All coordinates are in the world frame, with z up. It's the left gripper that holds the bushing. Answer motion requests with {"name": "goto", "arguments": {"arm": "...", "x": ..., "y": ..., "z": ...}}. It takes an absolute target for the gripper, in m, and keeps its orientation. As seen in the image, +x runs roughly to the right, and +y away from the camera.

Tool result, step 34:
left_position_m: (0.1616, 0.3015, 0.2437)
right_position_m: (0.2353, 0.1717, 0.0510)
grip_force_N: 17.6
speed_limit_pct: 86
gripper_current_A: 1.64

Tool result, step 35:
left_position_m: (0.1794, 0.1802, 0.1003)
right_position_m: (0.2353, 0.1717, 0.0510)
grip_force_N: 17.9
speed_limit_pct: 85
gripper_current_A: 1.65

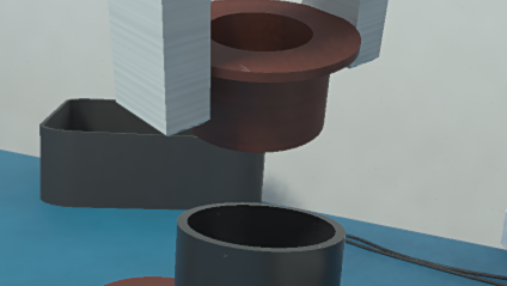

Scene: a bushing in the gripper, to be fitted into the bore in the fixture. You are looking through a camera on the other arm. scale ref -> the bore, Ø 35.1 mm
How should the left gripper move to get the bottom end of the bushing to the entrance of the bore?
{"name": "goto", "arguments": {"arm": "left", "x": 0.1830, "y": 0.1770, "z": 0.0755}}

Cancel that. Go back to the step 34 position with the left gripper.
{"name": "goto", "arguments": {"arm": "left", "x": 0.1616, "y": 0.3015, "z": 0.2437}}
